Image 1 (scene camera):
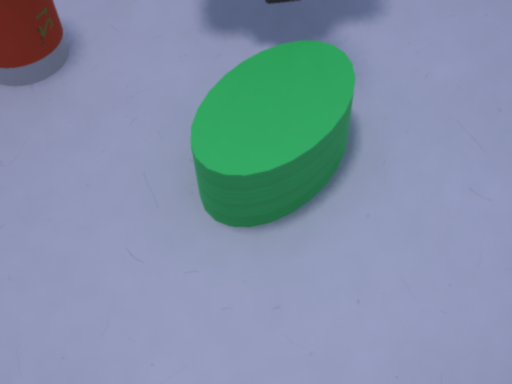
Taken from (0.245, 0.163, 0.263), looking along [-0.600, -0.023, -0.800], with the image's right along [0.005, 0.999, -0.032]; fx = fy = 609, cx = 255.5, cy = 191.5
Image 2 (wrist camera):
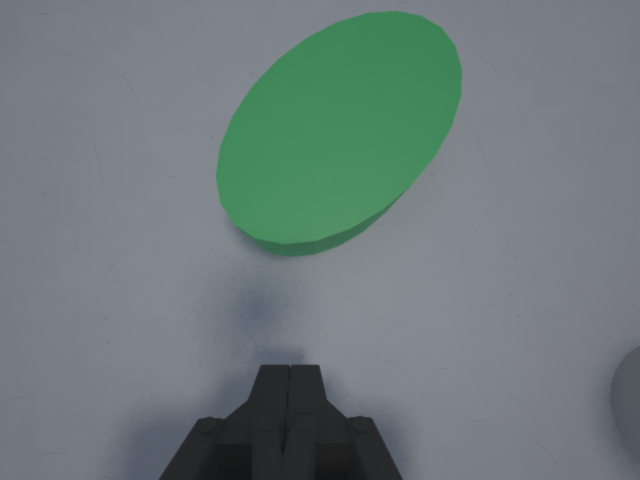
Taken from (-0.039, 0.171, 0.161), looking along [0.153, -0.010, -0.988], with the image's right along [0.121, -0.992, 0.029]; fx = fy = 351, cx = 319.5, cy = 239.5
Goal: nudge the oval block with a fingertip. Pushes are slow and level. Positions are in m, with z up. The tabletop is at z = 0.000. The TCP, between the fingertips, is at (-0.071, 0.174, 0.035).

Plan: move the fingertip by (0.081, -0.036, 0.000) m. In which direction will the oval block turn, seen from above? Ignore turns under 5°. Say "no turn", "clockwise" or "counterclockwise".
counterclockwise

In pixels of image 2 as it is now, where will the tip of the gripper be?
(414, 174)

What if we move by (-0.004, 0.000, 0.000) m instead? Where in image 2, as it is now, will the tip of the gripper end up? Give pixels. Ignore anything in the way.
(288, 399)

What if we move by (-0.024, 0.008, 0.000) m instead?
(257, 460)
